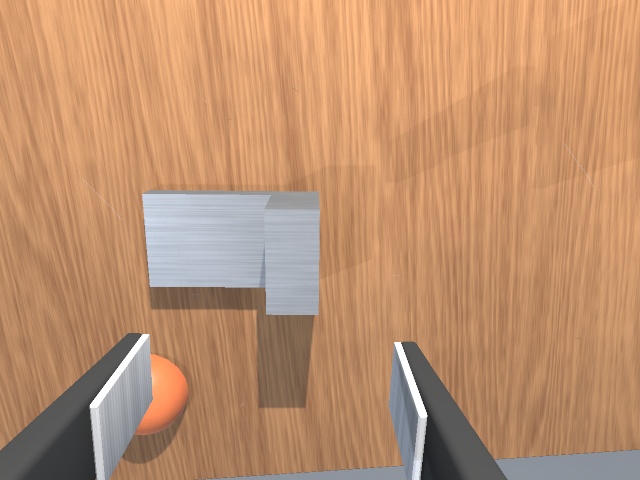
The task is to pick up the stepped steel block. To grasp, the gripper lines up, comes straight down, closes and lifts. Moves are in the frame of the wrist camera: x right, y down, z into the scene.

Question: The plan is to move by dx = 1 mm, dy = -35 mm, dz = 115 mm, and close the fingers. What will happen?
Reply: It's held firmly, and lifts cleanly.

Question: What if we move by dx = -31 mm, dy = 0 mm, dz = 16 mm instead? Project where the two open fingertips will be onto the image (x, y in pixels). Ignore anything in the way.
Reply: (76, 355) and (294, 361)

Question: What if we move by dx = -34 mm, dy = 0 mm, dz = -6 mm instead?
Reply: (29, 371) and (280, 379)
